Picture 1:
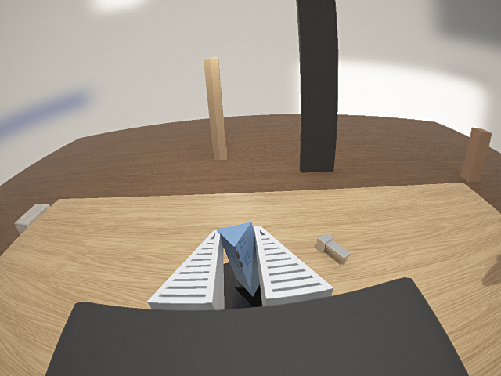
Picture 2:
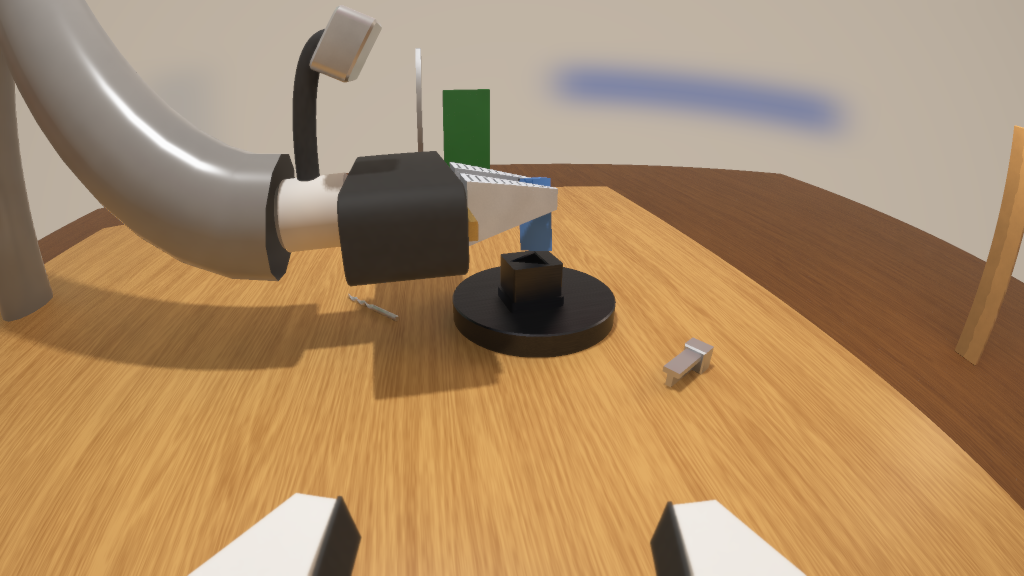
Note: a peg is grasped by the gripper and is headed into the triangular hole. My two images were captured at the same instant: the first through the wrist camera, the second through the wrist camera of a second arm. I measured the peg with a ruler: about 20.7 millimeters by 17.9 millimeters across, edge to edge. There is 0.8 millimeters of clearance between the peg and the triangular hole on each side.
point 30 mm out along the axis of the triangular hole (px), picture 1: [251, 263]
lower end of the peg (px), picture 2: [538, 249]
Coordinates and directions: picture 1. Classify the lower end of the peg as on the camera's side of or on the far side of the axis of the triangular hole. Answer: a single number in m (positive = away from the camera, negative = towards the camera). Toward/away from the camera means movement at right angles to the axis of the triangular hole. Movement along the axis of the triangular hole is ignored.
0.0049
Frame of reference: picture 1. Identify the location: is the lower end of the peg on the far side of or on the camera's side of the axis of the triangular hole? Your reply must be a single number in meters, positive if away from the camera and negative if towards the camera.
0.0049
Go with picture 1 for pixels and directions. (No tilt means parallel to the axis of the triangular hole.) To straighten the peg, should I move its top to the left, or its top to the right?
Top to the right
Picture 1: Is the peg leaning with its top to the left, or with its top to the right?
Top to the left
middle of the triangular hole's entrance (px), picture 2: [531, 258]
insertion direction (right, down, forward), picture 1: [0.06, 0.88, 0.46]
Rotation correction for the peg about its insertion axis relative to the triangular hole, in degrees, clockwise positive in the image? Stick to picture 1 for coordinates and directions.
-4.1
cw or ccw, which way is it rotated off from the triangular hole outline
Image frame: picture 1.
cw
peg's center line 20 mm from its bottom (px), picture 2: [537, 218]
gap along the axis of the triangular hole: 0.0060 m
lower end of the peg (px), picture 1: [251, 282]
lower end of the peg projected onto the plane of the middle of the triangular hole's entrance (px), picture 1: [251, 287]
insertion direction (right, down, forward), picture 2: [-0.01, 0.91, 0.42]
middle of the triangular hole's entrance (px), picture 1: [254, 293]
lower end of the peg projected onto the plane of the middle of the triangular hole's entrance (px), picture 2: [537, 257]
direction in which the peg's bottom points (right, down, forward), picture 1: [0.22, 0.86, 0.47]
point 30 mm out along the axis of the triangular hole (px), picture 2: [532, 214]
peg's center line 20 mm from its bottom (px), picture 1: [244, 263]
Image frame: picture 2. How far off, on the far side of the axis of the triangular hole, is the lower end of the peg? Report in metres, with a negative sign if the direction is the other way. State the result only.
0.0026
